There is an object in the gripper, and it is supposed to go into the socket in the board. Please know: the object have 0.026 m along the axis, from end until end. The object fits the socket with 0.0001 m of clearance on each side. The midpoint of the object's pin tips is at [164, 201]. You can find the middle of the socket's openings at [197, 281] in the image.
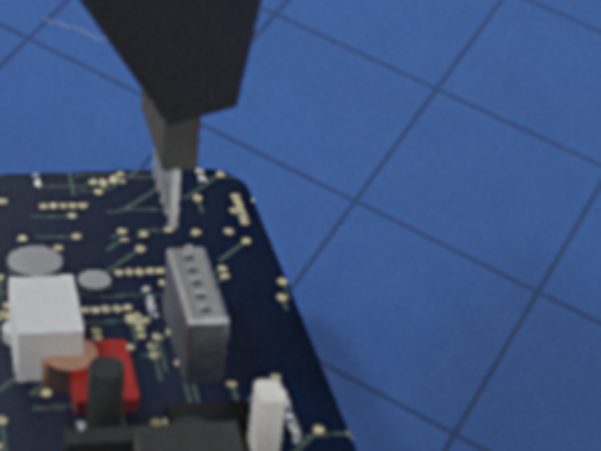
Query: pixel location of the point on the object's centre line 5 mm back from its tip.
[166, 158]
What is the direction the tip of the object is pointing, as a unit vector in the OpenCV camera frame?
[-0.02, 0.83, 0.55]
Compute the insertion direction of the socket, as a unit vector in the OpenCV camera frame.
[-0.03, 0.82, 0.57]
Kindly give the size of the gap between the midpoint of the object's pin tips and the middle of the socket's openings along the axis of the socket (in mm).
10
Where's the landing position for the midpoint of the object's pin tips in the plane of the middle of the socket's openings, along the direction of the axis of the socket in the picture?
[158, 282]
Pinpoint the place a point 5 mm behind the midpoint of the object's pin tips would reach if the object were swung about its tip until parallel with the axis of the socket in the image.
[167, 158]
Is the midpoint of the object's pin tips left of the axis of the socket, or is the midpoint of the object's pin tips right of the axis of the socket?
left
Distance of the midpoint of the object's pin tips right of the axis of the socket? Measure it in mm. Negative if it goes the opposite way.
-4
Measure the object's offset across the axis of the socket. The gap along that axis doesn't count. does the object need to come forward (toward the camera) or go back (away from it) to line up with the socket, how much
back, 1 mm
